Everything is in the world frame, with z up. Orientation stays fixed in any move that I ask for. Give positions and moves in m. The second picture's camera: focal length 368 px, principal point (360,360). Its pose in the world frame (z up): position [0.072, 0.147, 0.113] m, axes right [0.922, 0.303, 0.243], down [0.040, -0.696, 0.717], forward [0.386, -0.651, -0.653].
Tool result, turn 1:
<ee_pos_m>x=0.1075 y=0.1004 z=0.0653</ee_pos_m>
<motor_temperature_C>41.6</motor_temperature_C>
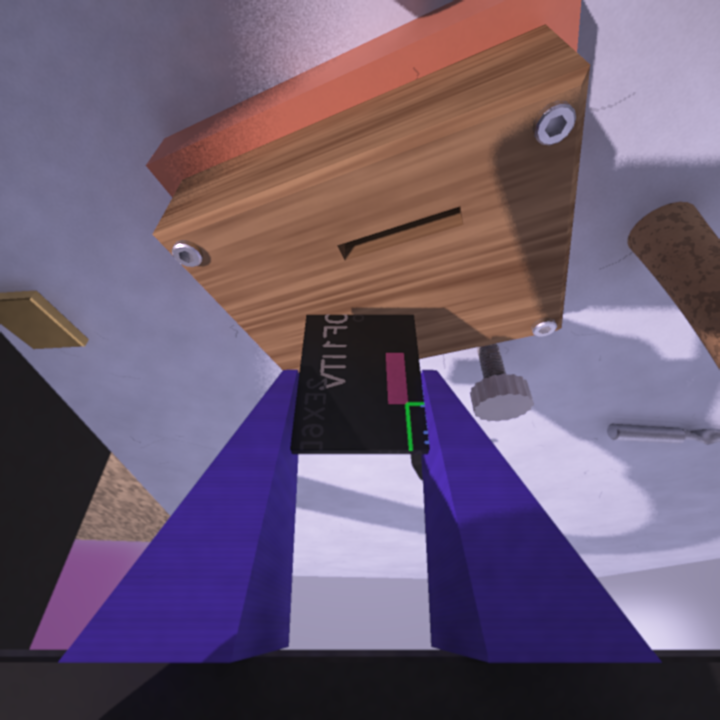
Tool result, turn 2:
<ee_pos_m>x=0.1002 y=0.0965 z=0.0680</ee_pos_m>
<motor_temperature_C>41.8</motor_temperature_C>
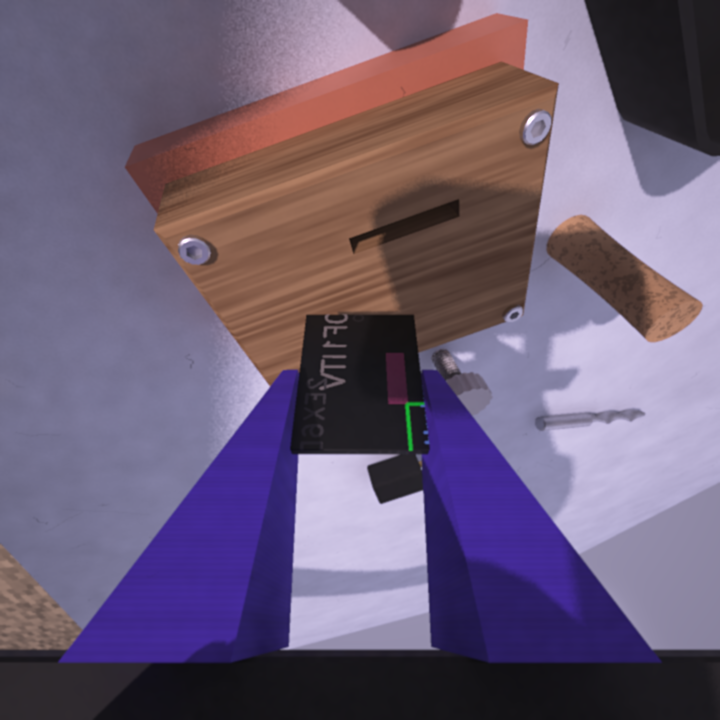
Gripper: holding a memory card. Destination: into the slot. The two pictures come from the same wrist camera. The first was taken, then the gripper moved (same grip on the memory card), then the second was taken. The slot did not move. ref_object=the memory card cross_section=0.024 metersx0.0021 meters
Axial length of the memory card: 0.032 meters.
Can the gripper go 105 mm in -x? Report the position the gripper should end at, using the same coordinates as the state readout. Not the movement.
x=-0.0048 y=0.0965 z=0.0680

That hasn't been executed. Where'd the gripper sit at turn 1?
x=0.1075 y=0.1004 z=0.0653

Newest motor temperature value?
41.8 C
